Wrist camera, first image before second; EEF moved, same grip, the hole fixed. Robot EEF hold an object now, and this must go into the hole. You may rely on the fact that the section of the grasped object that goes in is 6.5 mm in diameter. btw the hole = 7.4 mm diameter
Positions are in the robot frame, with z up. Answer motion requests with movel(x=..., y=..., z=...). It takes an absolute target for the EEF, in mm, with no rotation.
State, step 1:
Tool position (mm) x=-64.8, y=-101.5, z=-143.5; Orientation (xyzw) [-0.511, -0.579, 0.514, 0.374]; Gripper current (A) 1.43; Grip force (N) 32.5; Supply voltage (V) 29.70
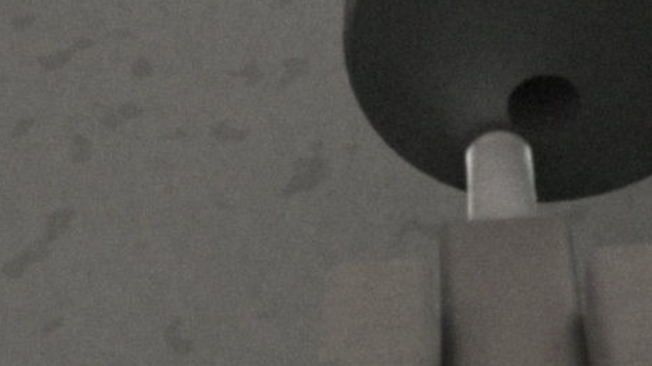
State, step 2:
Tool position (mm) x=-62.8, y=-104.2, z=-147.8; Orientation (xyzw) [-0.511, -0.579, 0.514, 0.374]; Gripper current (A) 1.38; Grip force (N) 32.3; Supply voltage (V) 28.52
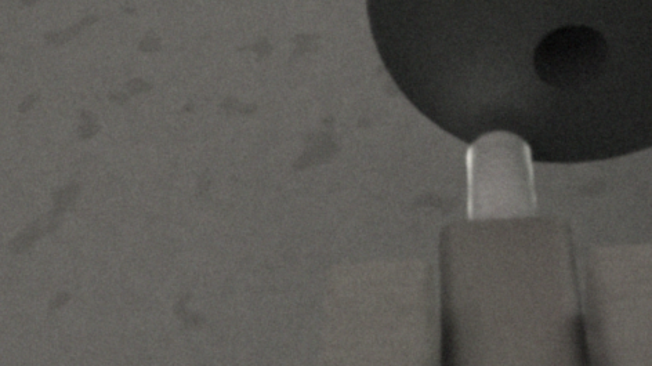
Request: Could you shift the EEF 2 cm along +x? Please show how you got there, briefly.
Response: Now at x=-62.8, y=-104.2, z=-147.8
Move by x=20.0, y=0.0, z=0.0
x: -62.8 + 20.0 = -42.8
y: -104.2 + 0.0 = -104.2
z: -147.8 + 0.0 = -147.8
Answer: movel(x=-42.8, y=-104.2, z=-147.8)
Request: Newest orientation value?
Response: [-0.511, -0.579, 0.514, 0.374]
